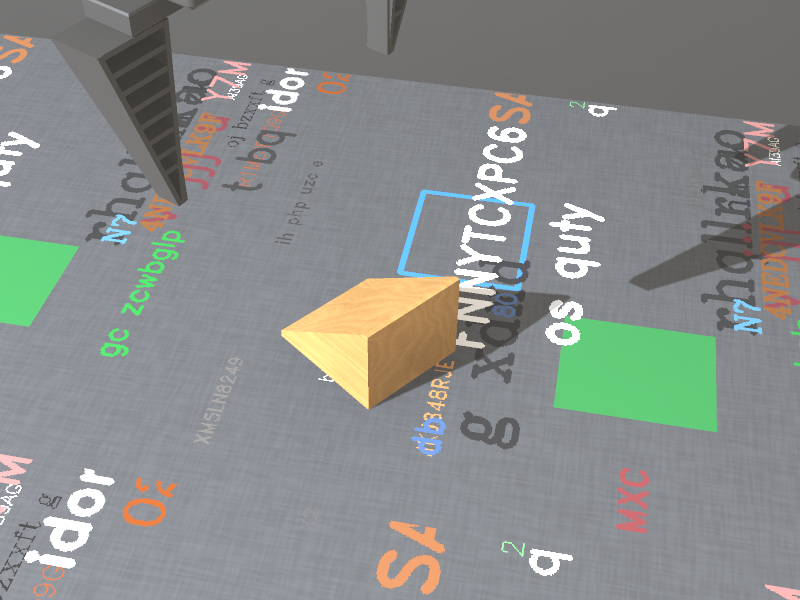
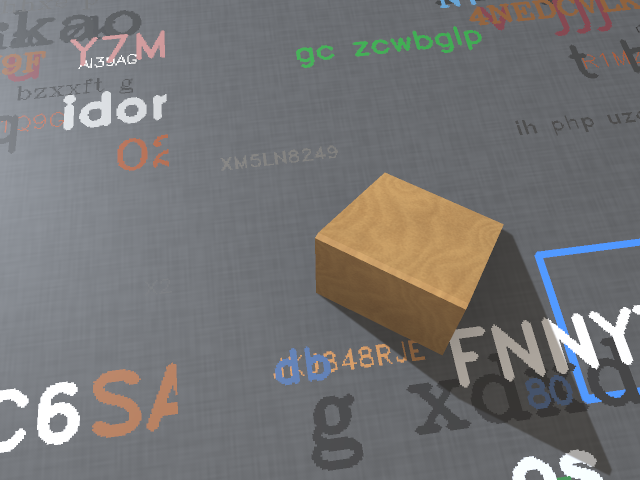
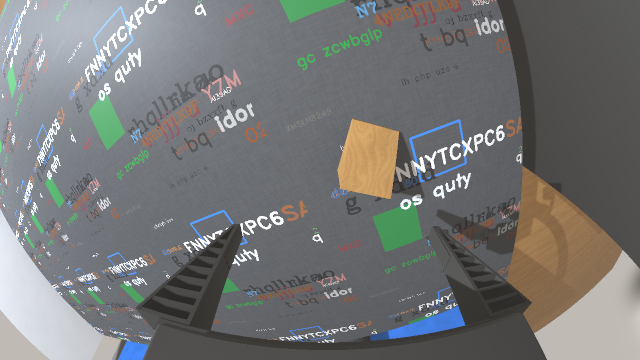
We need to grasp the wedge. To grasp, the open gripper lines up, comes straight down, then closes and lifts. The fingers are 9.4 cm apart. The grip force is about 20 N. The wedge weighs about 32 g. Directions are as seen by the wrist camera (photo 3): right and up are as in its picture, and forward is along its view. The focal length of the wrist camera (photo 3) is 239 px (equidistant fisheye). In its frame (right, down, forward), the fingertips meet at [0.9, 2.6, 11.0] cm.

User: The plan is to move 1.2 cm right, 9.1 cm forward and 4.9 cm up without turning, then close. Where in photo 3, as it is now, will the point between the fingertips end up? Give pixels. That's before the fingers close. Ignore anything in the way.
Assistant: [344, 152]

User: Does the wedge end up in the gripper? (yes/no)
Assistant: no
